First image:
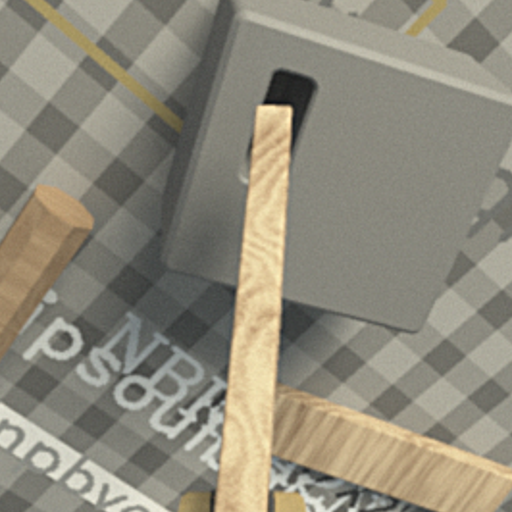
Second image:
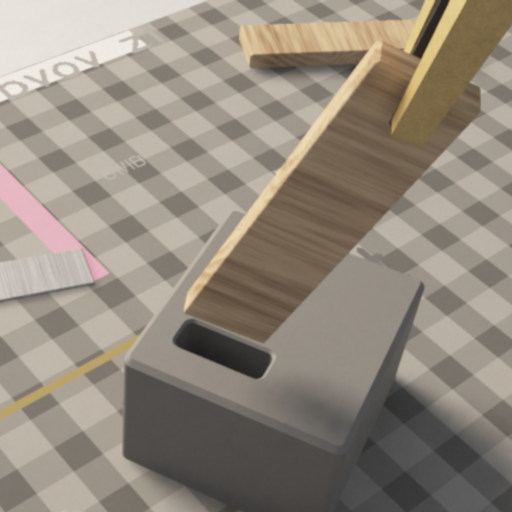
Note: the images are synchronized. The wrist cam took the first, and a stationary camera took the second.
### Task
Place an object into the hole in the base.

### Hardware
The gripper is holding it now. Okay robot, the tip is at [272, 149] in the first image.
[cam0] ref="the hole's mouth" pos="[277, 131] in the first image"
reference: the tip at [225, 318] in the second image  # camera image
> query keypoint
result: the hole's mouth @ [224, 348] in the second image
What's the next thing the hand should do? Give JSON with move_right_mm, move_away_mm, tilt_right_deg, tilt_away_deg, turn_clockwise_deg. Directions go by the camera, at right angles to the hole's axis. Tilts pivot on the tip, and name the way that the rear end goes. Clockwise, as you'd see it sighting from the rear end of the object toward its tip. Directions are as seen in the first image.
{"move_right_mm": 1.9, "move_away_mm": 1.2, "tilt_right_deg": 13, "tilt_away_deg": -17, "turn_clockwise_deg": 18}
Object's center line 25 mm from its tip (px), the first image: [265, 239]
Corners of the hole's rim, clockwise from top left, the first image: [274, 68], [317, 82], [279, 189], [238, 177]
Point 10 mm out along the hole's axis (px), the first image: [282, 146]
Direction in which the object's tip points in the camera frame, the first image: [0.07, -0.77, 0.63]
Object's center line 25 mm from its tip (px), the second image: [271, 263]
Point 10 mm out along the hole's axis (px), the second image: [227, 321]
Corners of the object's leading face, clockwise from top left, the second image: [189, 295], [263, 324], [261, 342], [185, 313]
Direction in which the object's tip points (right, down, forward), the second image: [-0.40, 0.48, 0.78]
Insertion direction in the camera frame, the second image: [-0.08, 0.67, 0.74]
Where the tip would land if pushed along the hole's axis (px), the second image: [220, 354]
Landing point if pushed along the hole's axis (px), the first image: [266, 128]
